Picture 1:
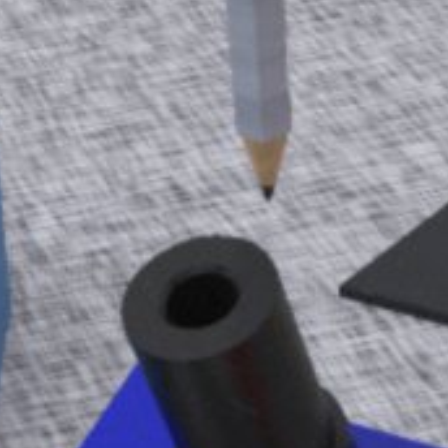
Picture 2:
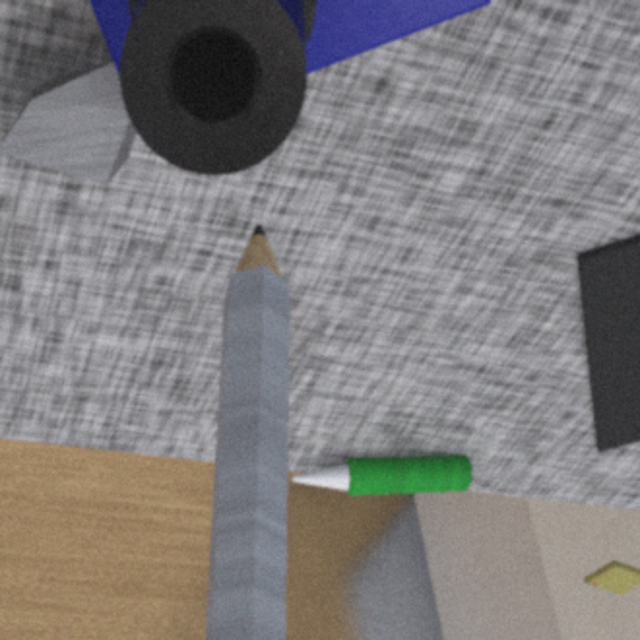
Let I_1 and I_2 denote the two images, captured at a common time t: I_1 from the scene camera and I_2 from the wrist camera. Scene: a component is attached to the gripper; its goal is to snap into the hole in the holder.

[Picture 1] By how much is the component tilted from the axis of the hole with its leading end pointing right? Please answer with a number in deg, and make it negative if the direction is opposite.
-13

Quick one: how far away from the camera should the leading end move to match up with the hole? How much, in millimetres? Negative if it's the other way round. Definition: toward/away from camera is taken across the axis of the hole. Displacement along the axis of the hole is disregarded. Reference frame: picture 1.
-14

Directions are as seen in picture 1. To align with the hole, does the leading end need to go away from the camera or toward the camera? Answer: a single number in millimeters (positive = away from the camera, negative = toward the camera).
-14
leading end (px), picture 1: [268, 199]
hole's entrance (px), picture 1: [199, 296]
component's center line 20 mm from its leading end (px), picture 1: [261, 90]
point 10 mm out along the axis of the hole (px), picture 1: [181, 252]
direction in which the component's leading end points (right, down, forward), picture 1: [0.09, 0.75, 0.66]
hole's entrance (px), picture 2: [213, 80]
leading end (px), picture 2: [259, 227]
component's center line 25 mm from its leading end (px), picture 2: [254, 349]
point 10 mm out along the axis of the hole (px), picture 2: [210, 105]
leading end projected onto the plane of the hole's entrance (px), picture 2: [259, 226]
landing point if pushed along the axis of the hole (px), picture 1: [269, 200]

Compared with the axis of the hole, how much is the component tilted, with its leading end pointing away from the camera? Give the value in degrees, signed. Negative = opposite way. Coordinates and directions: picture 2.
-14

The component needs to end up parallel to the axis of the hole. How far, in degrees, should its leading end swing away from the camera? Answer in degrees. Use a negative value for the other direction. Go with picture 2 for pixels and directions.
+14

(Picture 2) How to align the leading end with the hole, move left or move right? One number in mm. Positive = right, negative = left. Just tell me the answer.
-8

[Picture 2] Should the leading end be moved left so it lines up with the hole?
yes
